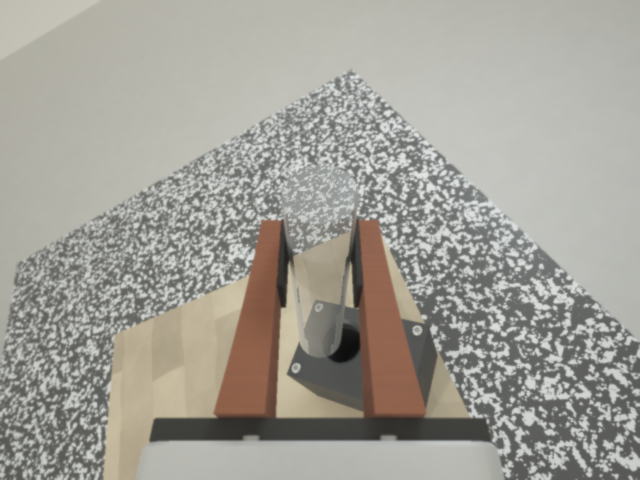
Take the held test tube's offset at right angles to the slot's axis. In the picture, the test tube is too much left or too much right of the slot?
Too much left

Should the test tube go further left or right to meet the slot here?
right

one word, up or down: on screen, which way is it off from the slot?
down

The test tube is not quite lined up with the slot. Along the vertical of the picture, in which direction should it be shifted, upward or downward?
Upward

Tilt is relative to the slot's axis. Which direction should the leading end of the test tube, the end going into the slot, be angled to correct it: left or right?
right

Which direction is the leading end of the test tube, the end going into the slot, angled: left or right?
left
